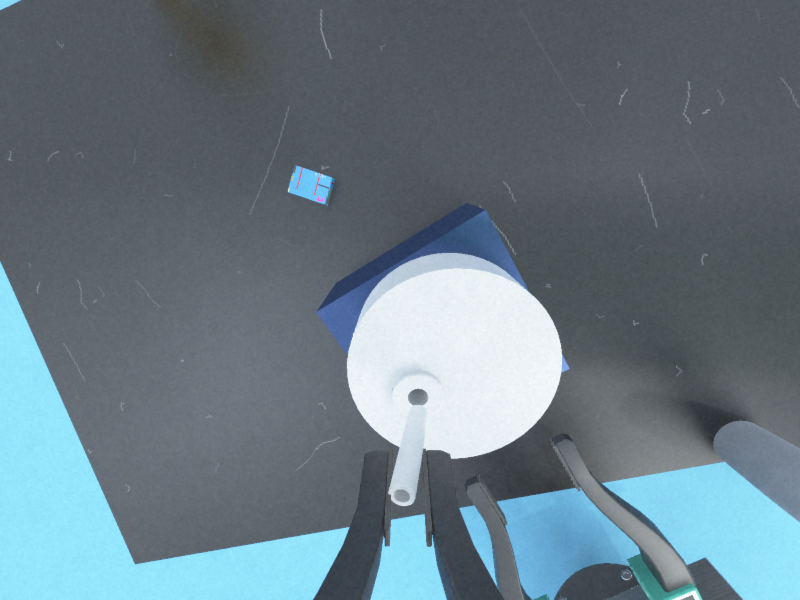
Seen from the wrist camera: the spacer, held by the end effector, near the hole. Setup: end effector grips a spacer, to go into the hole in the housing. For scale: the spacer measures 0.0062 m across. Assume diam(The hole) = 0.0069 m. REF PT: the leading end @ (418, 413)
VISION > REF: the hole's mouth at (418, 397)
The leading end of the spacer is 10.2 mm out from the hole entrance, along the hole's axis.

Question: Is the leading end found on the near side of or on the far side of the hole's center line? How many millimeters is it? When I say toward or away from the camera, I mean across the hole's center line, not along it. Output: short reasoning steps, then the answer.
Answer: Leading end at (418, 413), hole at (418, 397)
Gap along the axis ≈ 10.2 mm
Pushed straight in, it lands at (417, 394)
Its miss has a component of 3.4 px to the near side
Scale that way ≈ 2.59 px/mm
Offset = 3.4 / 2.59 = 1.3 mm
Answer: Near side, 1.3 mm

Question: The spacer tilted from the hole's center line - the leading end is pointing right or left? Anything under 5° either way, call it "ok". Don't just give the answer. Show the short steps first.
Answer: Leading end at (418, 413)
30 mm back along its center line: (401, 495)
If it were straight, that would be at (423, 496)
The difference has a component of 21.4 px left
At about 4.43 px/mm, that's 21.4 / 4.43 = 4.8 mm
Its tail end leans asin(4.8 / 30) = 9° that way, so its leading end points right
Answer: Right
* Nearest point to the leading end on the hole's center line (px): (419, 417)
